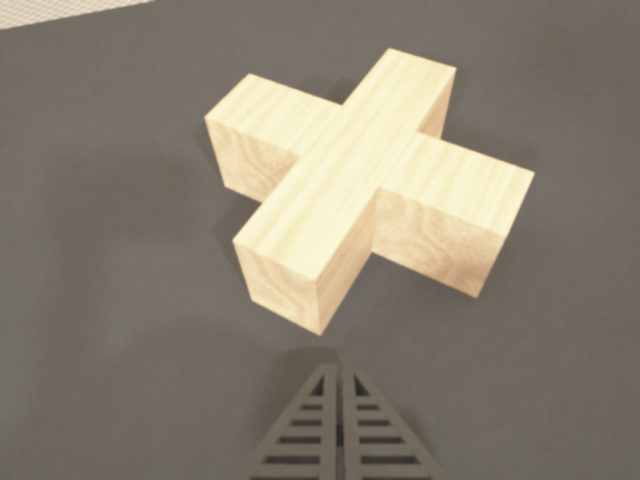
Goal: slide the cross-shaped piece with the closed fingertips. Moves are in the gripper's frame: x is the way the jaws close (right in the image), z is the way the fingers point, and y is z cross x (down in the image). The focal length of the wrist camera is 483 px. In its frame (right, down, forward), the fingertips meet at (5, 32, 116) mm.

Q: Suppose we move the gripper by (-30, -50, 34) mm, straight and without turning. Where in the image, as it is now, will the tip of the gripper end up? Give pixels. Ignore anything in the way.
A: (226, 148)

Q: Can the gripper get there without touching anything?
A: No

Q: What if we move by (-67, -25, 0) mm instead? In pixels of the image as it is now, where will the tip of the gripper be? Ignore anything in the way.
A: (44, 282)
